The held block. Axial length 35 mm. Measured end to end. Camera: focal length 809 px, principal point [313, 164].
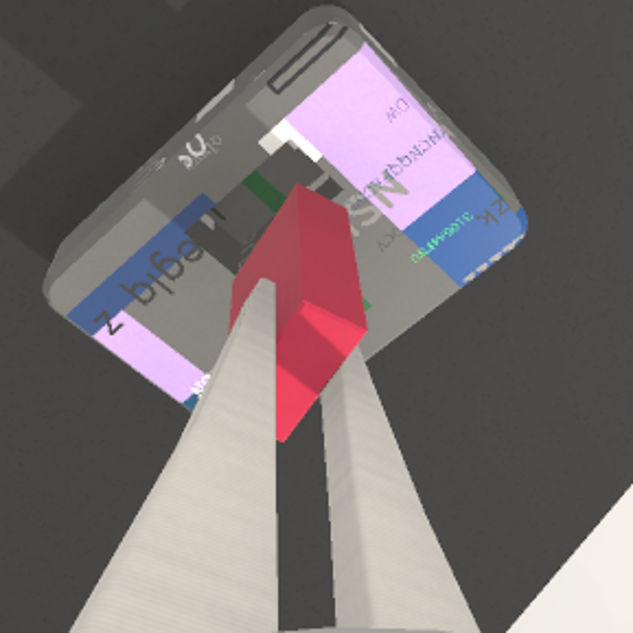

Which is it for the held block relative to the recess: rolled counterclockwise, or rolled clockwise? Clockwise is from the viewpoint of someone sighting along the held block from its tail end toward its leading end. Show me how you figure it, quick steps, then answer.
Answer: Across its leading end, its midline runs from [266, 232] to [311, 254]
Matched to the recess, that would run from [270, 227] to [306, 259]
So it's rolled about 16° counterclockwise
So: counterclockwise
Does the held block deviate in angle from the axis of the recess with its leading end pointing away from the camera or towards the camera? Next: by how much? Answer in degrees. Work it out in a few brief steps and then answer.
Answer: Leading end at [288, 243]
30 mm back along its center line: [292, 353]
If it were straight, that would be at [292, 353]
The difference has a component of 0.0 px towards the camera
At about 5.76 px/mm, that's 0.0 / 5.76 = 0.0 mm
Its tail end leans asin(0.0 / 30) = 0° that way
So: 0 deg
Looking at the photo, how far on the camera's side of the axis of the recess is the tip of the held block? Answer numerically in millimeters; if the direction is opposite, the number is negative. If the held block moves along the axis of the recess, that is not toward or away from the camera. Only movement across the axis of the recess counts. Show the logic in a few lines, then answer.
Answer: Leading end at [288, 243], recess at [263, 211]
Gap along the axis ≈ 2.7 mm
Pushed straight in, it lands at [288, 236]
Its miss has a component of 25.0 px away from the camera
Scale that way ≈ 4.99 px/mm
Offset = 25.0 / 4.99 = 5.0 mm
So: -5.0
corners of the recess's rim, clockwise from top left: [184, 232], [289, 138], [343, 189], [238, 278]
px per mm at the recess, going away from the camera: 5.1
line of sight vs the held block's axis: 31 deg
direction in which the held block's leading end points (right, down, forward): [-0.04, -0.42, 0.91]
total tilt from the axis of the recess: 0 deg
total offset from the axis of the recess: 6.7 mm
